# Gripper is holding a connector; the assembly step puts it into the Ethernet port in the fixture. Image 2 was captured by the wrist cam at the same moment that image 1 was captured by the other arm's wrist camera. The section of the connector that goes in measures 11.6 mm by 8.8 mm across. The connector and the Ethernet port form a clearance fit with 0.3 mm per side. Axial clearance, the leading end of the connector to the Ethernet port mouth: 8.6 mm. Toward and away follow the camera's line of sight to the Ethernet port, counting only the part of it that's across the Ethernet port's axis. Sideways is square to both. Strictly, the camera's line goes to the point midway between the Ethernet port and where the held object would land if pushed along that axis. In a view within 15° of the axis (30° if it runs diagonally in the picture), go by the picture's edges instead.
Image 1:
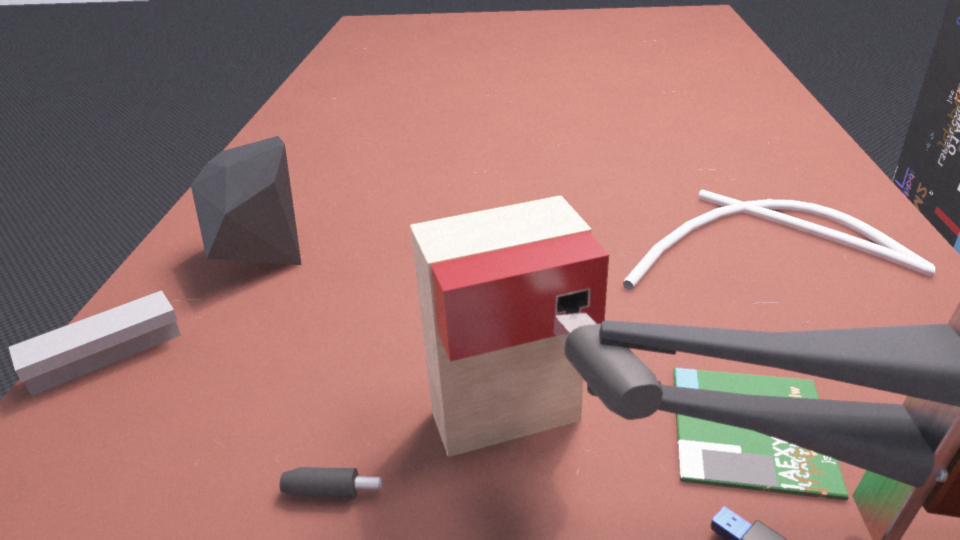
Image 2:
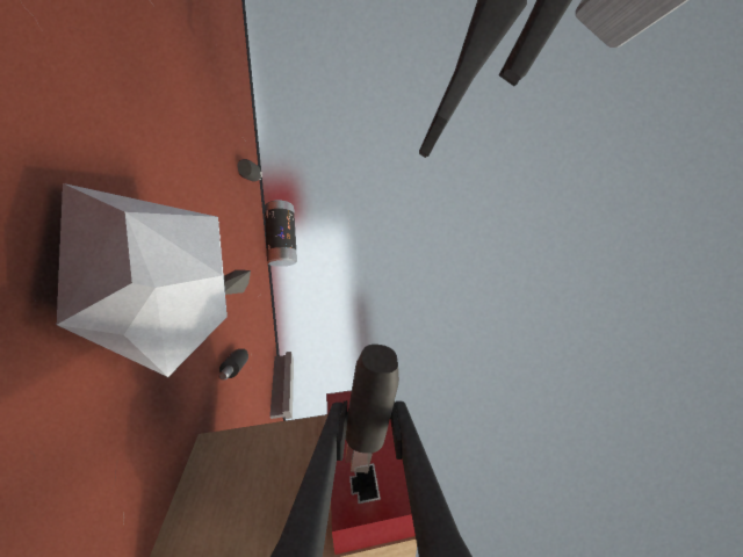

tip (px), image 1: (569, 322)
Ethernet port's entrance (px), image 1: (572, 301)
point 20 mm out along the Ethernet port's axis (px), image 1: (597, 334)
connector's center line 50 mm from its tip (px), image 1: (640, 401)
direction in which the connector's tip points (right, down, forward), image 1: [-0.29, -0.39, 0.87]
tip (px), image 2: (359, 457)
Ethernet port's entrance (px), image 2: (366, 482)
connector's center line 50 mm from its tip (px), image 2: (379, 358)
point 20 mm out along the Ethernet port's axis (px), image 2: (365, 450)
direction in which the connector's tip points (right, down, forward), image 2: [-0.15, 0.90, 0.41]
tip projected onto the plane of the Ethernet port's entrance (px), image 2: (359, 470)
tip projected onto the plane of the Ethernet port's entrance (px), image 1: (559, 308)
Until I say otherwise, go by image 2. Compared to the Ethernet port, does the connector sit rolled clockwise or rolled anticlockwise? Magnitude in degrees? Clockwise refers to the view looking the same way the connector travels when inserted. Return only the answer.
clockwise, 9°
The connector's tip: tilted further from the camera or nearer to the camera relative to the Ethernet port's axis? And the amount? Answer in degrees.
nearer, 1°
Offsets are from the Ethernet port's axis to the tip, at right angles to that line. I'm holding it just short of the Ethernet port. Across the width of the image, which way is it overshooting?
To the left.
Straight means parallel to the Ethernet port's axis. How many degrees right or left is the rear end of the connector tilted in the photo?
9° right.
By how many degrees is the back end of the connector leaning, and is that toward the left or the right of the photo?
9°, toward the right.
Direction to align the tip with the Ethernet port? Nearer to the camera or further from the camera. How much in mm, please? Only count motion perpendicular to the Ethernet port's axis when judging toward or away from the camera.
nearer, 5 mm
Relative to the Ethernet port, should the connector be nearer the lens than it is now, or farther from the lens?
Nearer
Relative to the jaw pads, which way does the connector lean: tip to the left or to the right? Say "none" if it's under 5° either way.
left
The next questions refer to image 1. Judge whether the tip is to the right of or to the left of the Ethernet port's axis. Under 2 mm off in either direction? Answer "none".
left
